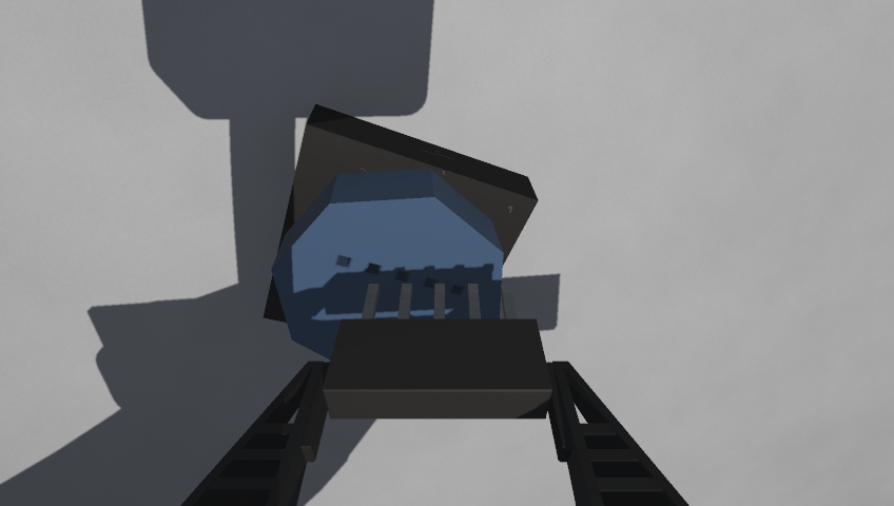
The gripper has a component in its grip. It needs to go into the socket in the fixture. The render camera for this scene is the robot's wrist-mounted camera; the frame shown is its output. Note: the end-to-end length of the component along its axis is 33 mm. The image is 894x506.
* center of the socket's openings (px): [402, 277]
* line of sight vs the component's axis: 41°

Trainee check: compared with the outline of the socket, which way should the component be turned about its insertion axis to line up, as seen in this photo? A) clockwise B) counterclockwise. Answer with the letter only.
A

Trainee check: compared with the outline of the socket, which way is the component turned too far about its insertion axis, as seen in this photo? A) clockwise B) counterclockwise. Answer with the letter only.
B
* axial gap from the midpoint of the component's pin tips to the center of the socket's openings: 11 mm

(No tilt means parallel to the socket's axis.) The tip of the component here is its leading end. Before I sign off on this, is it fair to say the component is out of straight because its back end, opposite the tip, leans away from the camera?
Yes

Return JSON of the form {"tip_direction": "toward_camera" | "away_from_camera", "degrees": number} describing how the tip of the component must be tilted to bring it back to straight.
{"tip_direction": "away_from_camera", "degrees": 3}

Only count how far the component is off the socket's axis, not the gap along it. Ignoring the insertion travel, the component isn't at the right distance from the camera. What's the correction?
Move it farther from the camera.

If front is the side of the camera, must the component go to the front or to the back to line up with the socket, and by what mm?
To the back, 4 mm.

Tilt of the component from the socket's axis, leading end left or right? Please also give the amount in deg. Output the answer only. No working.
right, 6°

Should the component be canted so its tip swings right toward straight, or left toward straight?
Left
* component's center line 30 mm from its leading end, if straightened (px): [453, 385]
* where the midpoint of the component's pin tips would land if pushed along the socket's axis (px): [436, 261]
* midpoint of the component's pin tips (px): [439, 287]
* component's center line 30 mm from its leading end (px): [437, 391]
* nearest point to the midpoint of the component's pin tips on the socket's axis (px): [403, 303]
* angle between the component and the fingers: 0°
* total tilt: 6°
